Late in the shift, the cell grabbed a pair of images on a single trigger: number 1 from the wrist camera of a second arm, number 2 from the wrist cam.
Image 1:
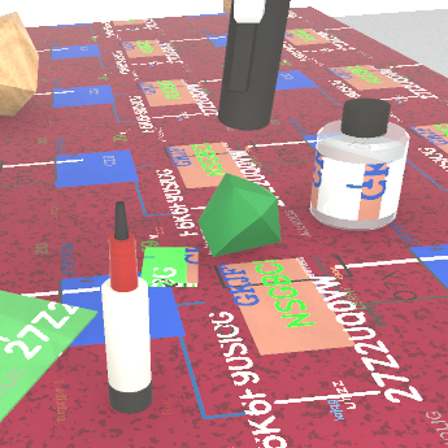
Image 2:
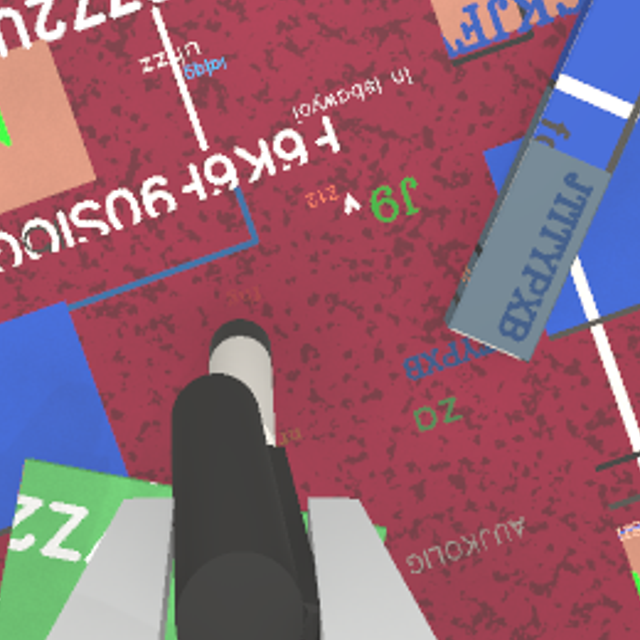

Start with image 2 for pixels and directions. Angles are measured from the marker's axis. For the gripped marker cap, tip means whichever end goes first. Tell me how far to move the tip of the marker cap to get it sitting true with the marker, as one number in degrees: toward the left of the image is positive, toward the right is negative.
-4°

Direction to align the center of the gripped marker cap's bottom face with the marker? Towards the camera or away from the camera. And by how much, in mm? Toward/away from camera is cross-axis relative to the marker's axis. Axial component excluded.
33 mm away

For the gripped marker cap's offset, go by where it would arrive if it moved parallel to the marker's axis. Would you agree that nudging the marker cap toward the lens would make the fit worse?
Yes

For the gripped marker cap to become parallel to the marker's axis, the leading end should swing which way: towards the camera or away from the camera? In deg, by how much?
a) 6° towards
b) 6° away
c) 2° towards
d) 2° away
a
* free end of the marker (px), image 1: [119, 202]
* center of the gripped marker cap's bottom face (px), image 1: [243, 119]
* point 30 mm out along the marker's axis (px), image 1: [113, 93]
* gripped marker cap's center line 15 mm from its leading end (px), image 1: [252, 60]
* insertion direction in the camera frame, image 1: [0.05, 0.84, 0.54]
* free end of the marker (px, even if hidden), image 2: [239, 540]
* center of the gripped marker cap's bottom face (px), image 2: [215, 418]
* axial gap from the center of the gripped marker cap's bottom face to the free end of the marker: 23 mm
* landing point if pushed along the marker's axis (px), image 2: [219, 347]
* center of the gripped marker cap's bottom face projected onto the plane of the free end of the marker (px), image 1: [239, 204]
